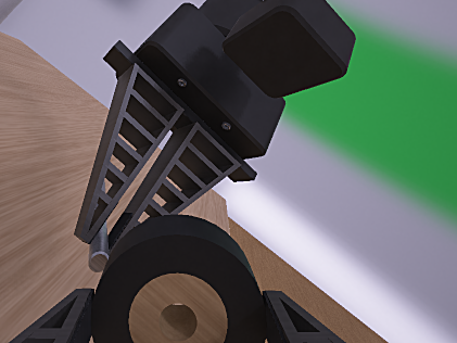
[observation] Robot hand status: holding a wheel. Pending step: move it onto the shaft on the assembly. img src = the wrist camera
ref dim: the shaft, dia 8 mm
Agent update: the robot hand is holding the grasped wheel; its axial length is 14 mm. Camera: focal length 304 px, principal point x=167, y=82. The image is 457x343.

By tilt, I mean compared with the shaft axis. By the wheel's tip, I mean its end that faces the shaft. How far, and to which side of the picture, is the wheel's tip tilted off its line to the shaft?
15° to the right
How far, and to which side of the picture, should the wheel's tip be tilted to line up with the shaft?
15° to the left
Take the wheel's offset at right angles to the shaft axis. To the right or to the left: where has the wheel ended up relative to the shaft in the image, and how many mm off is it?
To the right, 24.5 mm
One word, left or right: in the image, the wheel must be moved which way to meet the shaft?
left
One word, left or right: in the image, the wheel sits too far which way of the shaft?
right
